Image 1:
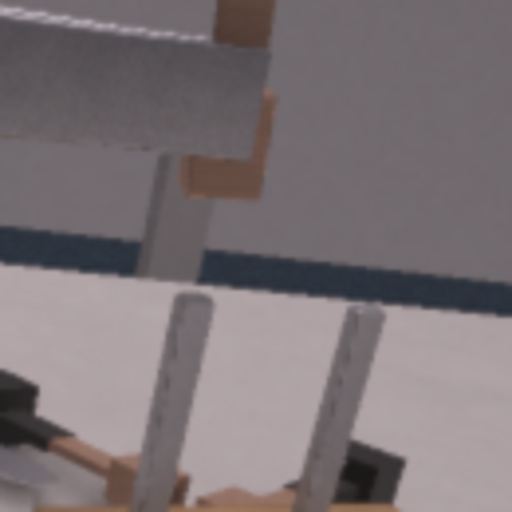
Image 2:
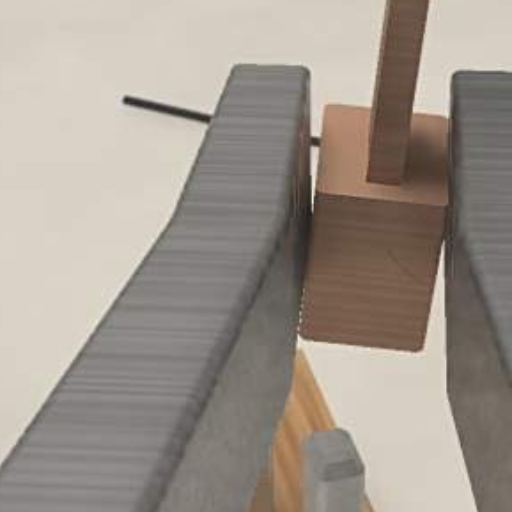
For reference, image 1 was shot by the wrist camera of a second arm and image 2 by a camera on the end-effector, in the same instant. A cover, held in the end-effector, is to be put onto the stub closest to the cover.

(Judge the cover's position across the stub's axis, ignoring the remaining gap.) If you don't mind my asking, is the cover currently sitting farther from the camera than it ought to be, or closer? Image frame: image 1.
closer
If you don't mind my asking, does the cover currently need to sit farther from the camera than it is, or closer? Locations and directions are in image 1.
farther
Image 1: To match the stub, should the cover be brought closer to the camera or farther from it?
Farther
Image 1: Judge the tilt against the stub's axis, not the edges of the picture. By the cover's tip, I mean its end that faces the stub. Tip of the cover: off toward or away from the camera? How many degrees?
Away, 7°
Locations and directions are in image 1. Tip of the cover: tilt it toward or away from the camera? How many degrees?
Toward, 7°
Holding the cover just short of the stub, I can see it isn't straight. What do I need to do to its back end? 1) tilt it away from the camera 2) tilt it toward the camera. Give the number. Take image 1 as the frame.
1
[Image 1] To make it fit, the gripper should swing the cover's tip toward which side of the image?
Left
